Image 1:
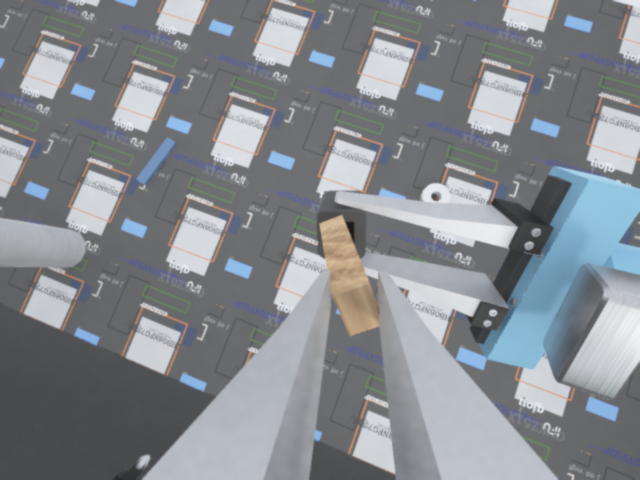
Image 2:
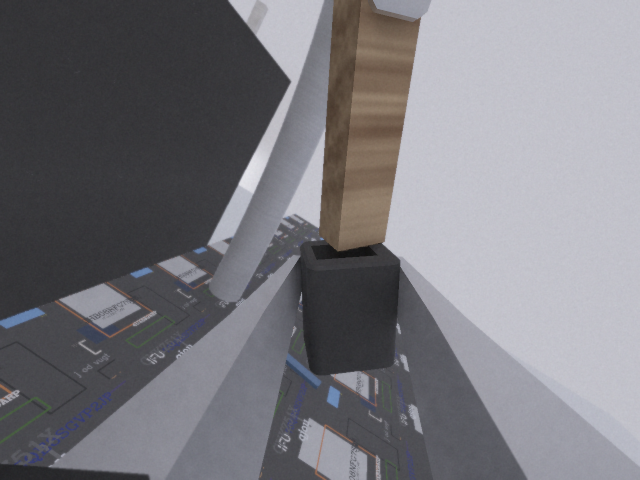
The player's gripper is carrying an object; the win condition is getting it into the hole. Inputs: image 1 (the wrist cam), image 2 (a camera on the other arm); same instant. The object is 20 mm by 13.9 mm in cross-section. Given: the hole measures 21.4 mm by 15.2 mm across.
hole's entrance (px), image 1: (341, 238)
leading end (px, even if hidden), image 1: (336, 233)
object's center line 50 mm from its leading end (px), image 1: (347, 272)
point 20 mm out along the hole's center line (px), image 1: (340, 253)
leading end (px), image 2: (351, 240)
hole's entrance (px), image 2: (342, 250)
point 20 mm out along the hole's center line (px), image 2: (342, 195)
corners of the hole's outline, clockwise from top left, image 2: (310, 245), (365, 242), (377, 255), (316, 259)
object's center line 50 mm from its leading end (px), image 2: (367, 92)
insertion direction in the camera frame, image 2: [0.02, 0.95, 0.30]
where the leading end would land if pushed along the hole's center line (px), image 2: (351, 247)
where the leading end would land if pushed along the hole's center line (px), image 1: (336, 232)
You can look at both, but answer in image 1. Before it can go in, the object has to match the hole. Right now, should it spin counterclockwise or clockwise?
clockwise
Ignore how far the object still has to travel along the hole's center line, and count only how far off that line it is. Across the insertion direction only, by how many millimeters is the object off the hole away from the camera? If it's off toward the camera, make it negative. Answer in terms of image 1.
-3.5 mm
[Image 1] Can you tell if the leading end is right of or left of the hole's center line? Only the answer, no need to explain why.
left
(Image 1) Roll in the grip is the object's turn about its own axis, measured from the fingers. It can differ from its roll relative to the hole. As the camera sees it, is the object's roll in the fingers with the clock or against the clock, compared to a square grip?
against the clock
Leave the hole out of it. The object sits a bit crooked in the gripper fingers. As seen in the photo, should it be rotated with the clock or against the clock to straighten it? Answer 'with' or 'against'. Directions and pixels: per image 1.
with
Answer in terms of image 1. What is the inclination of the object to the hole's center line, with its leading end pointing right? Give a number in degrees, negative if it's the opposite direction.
-9
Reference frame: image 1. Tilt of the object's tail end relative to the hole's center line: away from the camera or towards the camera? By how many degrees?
towards, 4°
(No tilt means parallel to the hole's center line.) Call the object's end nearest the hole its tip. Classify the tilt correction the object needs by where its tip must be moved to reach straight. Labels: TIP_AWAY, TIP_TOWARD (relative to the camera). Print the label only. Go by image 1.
TIP_TOWARD
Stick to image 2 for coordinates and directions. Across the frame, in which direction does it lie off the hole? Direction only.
right
